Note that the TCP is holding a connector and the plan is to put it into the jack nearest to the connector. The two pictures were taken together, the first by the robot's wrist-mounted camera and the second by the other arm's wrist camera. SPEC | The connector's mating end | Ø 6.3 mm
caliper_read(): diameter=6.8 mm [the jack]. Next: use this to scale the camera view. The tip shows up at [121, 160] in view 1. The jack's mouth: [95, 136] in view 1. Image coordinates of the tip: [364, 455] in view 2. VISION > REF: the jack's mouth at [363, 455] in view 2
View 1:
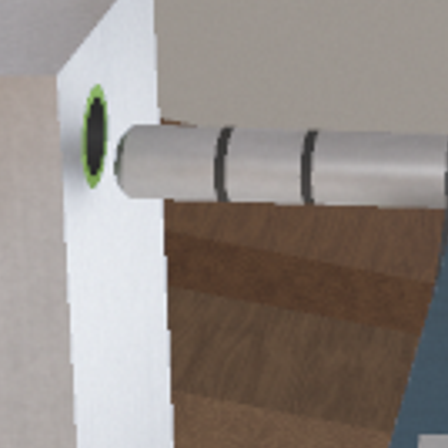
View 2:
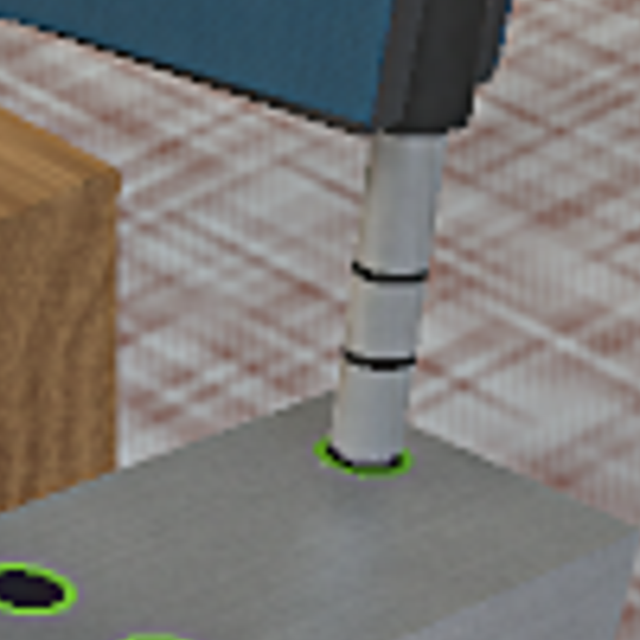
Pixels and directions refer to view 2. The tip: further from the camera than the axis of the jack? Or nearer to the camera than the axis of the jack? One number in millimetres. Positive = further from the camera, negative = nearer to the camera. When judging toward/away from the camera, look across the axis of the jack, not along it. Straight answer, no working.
-3.7
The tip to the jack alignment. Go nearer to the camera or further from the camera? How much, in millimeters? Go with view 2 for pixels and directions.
further, 3.7 mm
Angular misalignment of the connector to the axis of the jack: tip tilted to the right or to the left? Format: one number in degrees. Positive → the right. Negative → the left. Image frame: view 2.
3
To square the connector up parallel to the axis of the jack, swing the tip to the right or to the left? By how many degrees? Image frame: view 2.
left, 3 degrees
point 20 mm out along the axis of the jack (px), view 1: [326, 135]
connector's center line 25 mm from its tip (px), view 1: [404, 169]
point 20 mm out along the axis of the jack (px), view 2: [406, 239]
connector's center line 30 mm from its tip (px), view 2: [412, 114]
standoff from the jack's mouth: 1.7 mm
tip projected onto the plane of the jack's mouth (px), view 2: [361, 472]
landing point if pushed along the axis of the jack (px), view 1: [102, 160]
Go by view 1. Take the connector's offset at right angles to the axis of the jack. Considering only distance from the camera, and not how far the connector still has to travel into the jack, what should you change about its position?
Move it closer to the camera
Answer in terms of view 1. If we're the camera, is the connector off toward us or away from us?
away from us
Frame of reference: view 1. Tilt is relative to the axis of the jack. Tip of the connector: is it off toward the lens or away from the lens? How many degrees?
Away from the lens, 3°
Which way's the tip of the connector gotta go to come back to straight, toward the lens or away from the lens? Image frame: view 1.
Toward
